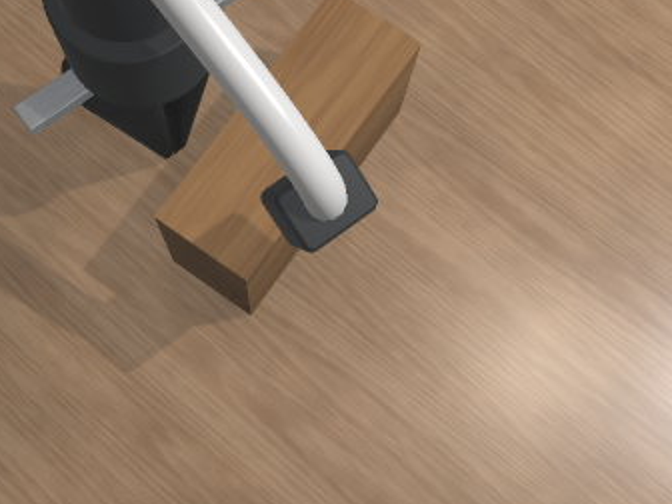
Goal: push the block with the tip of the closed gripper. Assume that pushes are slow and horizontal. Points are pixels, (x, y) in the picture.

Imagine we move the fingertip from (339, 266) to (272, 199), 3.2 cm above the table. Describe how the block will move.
It slides, and turns clockwise by about 20° (seen from above).
